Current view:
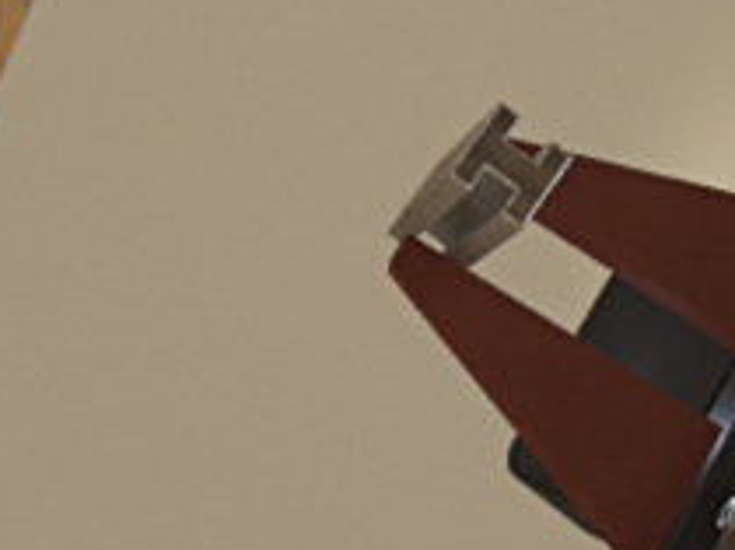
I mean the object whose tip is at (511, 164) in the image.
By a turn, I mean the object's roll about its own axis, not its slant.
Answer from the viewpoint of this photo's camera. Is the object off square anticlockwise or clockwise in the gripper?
Clockwise
